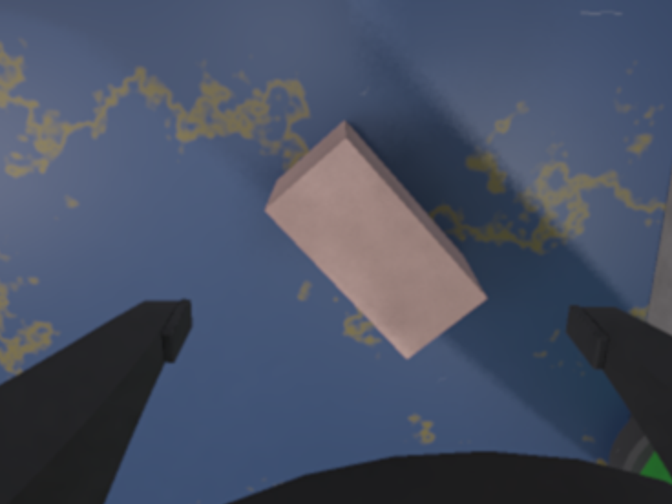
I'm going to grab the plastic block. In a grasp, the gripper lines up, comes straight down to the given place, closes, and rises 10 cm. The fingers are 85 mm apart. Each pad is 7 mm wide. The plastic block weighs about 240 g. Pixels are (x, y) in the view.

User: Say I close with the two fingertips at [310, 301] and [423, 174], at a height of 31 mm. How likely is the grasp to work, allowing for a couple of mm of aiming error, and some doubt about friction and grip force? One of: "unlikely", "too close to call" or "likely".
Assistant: likely
